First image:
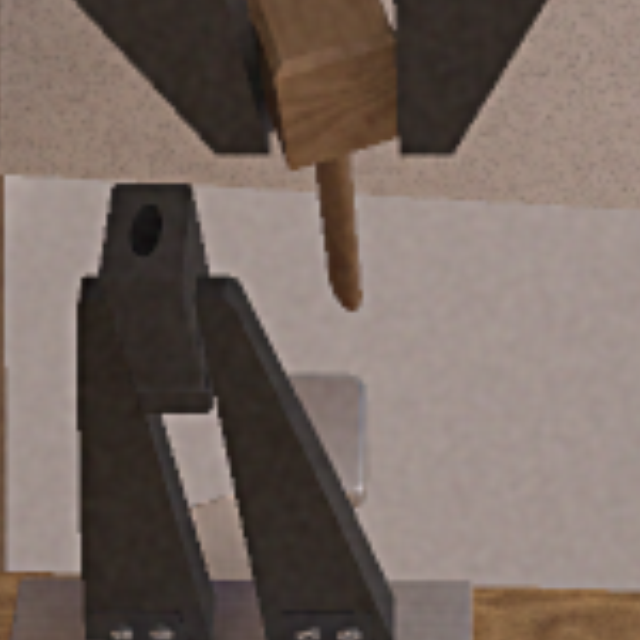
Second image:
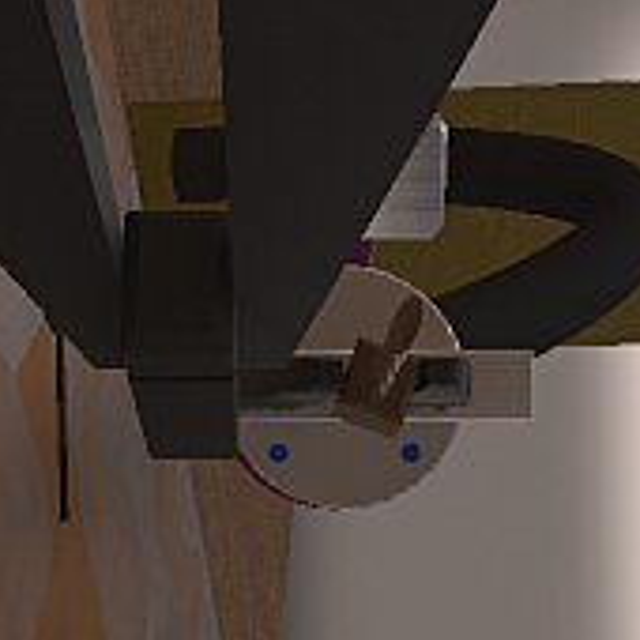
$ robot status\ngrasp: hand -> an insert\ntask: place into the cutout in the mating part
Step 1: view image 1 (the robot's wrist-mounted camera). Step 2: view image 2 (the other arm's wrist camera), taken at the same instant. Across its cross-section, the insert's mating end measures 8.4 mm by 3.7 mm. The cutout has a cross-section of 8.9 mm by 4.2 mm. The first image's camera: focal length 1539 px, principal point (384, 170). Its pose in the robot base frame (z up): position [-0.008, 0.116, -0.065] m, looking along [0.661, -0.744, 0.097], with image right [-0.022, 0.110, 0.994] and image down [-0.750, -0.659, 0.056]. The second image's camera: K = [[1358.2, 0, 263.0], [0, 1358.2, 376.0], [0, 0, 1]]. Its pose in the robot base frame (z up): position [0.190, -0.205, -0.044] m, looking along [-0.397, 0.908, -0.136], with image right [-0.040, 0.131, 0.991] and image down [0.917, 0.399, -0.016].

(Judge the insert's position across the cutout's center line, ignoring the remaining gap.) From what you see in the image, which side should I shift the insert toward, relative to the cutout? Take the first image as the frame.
The left
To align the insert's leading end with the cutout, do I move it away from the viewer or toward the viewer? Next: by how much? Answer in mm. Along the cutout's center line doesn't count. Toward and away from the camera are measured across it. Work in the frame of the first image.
17.7 mm away
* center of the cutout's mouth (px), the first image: (146, 230)
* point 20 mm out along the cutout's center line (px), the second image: (201, 443)
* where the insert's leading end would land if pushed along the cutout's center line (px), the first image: (346, 306)
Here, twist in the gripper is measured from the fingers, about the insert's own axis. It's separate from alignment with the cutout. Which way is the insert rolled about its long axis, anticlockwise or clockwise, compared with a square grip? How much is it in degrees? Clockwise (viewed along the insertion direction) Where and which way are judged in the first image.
20° anticlockwise
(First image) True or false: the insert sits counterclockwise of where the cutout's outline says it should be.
True.
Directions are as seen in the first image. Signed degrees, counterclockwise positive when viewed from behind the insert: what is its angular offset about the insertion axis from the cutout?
+20
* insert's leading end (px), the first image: (344, 282)
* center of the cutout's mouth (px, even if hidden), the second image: (195, 398)
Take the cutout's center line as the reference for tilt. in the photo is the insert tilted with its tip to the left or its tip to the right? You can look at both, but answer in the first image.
right
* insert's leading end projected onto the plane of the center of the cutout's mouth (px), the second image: (410, 308)
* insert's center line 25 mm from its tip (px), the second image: (390, 358)
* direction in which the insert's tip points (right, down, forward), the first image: [0.02, 0.46, 0.89]
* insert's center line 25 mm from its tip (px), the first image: (335, 194)
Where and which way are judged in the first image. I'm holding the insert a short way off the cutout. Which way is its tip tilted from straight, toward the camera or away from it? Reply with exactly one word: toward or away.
away
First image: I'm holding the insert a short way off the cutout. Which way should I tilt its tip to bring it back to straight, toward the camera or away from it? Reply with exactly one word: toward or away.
toward
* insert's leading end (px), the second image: (406, 324)
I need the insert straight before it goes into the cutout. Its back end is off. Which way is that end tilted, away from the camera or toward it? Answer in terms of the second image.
Away from the camera.
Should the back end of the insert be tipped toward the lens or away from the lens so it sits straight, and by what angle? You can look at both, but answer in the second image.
Toward the lens, 10°
